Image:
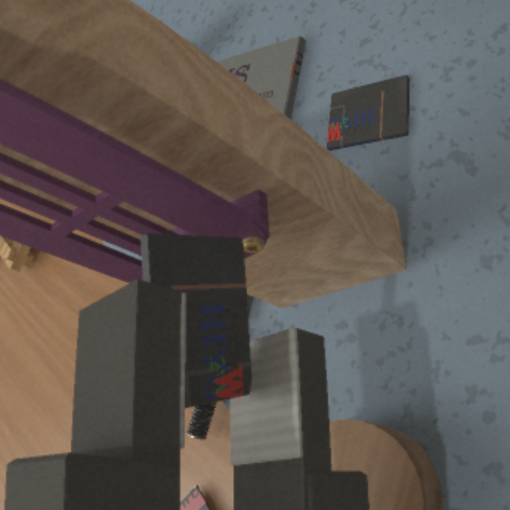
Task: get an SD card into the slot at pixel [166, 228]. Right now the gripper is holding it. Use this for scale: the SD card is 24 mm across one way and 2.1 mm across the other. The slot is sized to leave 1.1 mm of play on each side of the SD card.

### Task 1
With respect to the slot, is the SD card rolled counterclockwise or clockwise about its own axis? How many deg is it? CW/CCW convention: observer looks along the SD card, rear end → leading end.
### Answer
counterclockwise, 6°
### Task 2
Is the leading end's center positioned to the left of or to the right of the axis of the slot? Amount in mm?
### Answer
right, 6 mm
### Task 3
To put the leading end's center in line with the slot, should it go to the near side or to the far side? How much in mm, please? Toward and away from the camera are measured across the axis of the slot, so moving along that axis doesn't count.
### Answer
far side, 5 mm
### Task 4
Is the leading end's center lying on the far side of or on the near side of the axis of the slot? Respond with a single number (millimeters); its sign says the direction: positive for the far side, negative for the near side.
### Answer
-5
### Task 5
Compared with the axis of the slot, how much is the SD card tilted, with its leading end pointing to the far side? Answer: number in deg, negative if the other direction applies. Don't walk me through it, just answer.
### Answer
-20
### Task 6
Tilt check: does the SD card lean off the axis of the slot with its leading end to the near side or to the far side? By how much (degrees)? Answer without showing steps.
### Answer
near side, 20°
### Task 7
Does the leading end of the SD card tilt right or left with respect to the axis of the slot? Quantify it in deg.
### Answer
left, 4°
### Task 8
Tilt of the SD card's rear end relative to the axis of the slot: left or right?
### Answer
right
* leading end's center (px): (195, 236)
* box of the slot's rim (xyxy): [109, 201, 217, 252]
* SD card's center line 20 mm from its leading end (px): (201, 341)
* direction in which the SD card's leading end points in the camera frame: [-0.06, -1.00, 0.02]
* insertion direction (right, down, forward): [0.00, -0.93, 0.37]
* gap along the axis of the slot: 4 mm
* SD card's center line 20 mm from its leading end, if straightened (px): (194, 336)
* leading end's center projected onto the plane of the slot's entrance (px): (195, 215)
